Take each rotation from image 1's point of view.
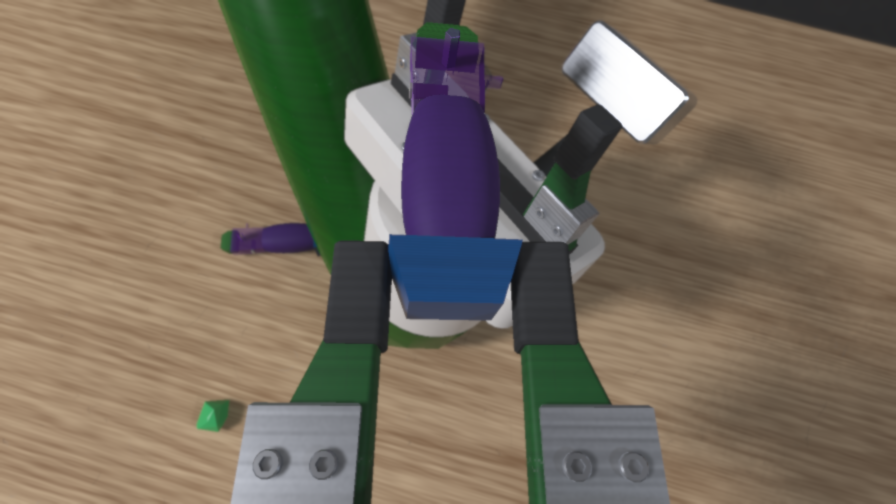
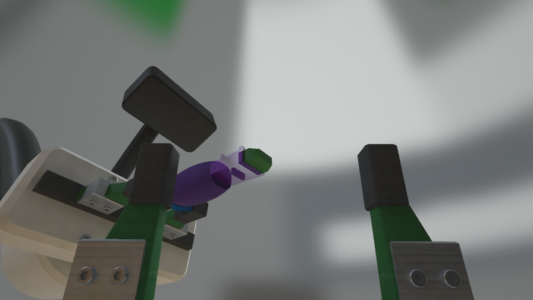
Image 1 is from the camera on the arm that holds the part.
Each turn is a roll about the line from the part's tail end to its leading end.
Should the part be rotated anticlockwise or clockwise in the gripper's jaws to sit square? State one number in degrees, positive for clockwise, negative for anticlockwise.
-7
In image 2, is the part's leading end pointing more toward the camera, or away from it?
toward
